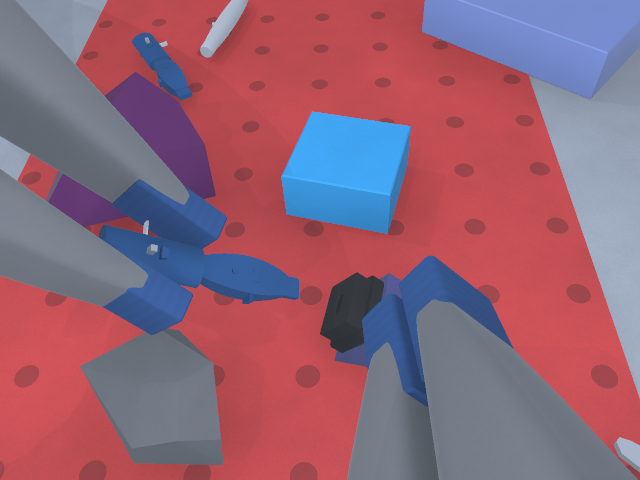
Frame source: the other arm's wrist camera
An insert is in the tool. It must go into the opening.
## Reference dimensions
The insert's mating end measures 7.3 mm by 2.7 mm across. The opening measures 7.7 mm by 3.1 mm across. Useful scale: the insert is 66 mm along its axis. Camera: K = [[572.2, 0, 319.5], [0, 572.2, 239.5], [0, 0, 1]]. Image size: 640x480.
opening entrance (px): (338, 303)
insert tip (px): (296, 289)
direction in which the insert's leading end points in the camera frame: [0.79, 0.23, 0.57]

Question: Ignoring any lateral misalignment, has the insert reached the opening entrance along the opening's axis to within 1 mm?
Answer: no
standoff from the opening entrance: 16.7 mm
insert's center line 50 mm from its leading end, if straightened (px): (165, 212)
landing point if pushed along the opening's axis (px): (335, 312)

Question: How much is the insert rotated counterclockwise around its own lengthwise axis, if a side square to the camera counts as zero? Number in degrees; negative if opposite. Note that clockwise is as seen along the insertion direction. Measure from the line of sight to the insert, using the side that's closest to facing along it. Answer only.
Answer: 23

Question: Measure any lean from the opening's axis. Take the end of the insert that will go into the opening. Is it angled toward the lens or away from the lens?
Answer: Away from the lens

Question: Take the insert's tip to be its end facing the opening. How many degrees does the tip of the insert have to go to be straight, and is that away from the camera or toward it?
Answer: 15°, toward the camera

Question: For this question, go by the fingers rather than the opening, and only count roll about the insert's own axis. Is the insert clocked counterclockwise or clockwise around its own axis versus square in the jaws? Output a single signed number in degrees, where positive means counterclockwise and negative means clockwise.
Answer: -2
